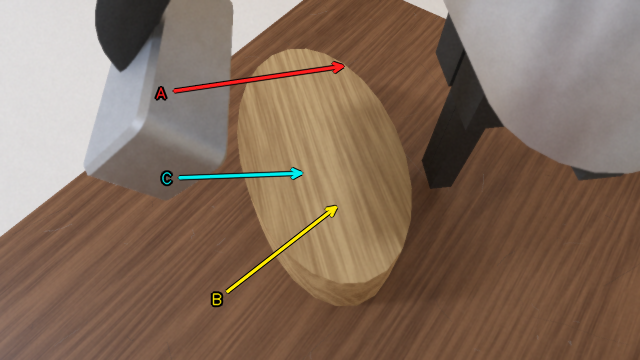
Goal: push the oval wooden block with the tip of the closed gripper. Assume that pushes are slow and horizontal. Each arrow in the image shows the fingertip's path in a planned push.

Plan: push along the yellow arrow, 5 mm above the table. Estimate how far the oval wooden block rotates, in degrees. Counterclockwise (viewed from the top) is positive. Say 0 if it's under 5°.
19
